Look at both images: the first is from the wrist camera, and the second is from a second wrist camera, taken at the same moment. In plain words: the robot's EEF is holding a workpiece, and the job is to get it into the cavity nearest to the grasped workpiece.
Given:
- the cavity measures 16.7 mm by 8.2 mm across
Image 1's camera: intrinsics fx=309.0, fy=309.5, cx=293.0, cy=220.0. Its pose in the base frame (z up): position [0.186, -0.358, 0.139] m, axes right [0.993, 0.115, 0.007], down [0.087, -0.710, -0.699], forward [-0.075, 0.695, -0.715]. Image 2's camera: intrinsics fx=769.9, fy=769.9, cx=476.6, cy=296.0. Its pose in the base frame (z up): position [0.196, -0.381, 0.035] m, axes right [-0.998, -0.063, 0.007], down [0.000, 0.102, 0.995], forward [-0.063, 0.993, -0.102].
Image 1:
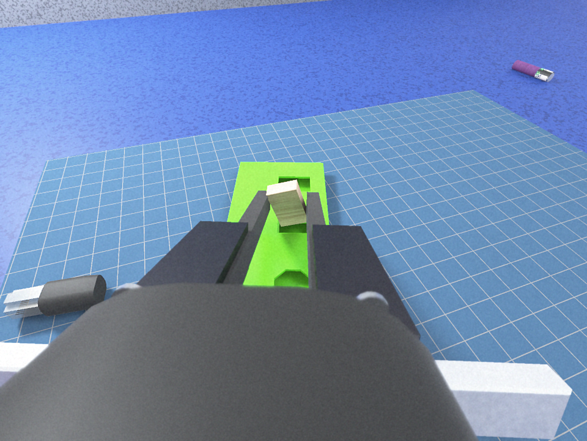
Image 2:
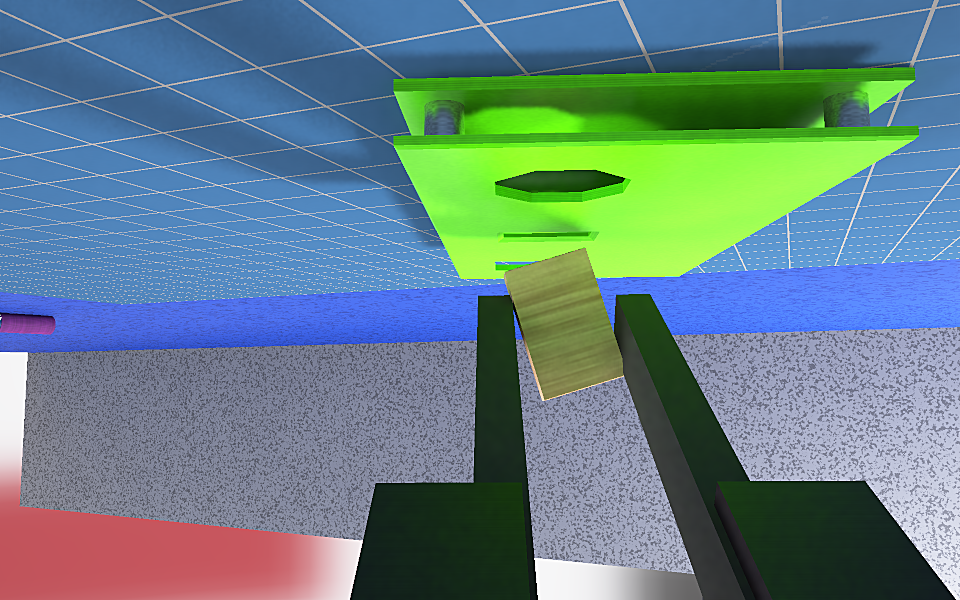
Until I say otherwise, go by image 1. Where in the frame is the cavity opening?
(293, 226)
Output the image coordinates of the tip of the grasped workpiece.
(294, 219)
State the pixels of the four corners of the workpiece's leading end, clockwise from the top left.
(282, 217), (308, 212), (308, 222), (281, 226)
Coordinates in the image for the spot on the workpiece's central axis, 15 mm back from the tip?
(287, 201)
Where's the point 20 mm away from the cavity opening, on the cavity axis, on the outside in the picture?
(293, 200)
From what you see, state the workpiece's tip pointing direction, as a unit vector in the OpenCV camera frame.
[0.28, 0.65, 0.70]
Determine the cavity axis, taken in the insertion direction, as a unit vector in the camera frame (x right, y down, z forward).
[-0.01, 0.70, 0.72]
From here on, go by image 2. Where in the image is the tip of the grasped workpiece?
(543, 262)
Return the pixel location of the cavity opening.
(547, 237)
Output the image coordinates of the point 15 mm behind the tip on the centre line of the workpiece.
(567, 337)
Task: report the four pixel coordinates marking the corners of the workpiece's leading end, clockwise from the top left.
(504, 271), (585, 246), (580, 254), (503, 277)
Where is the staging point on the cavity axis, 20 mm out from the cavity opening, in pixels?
(548, 341)
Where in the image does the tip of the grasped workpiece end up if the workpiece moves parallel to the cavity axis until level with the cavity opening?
(543, 237)
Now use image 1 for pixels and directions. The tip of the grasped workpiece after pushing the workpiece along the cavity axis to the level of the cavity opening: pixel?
(294, 225)
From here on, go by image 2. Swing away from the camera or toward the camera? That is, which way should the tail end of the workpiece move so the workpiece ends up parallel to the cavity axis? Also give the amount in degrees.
1° away
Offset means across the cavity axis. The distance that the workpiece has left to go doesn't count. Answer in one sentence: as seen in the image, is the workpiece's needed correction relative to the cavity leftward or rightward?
Its needed correction is rightward.
